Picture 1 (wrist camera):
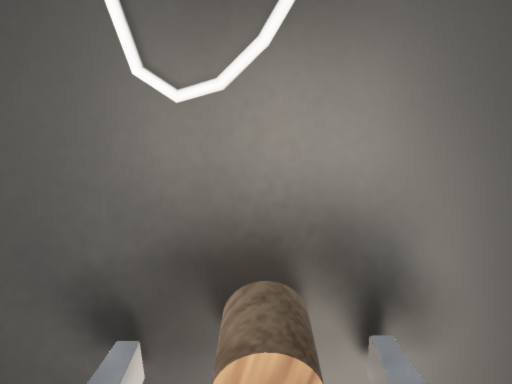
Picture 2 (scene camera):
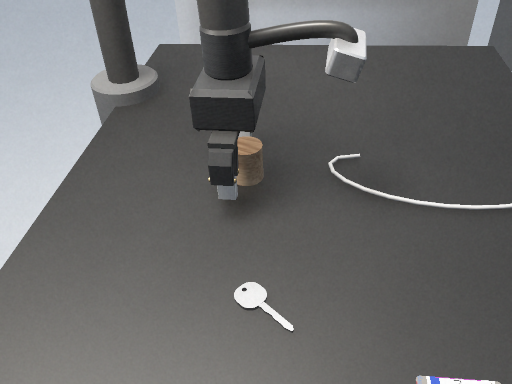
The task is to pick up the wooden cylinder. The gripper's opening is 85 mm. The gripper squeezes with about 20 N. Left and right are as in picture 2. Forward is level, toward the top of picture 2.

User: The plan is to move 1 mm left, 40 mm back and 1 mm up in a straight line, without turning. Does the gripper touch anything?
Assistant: Yes.
